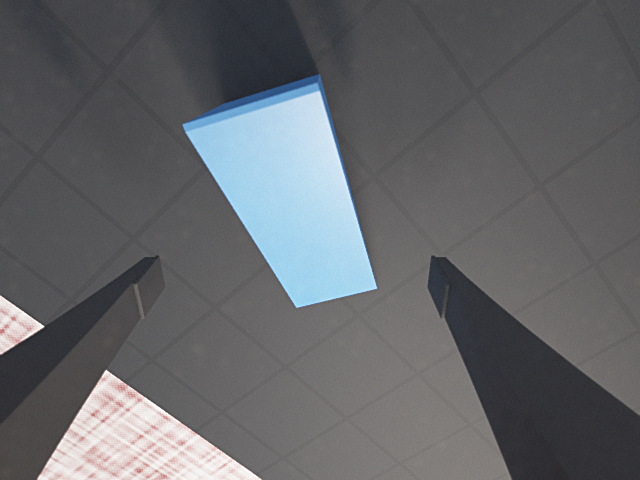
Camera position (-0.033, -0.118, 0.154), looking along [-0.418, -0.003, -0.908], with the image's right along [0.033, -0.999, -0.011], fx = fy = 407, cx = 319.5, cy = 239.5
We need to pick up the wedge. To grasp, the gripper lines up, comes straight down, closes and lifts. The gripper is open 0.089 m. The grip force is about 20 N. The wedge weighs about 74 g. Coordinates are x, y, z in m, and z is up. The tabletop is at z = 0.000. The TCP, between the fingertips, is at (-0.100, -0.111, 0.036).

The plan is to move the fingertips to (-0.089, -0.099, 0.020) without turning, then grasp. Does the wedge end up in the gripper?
Yes
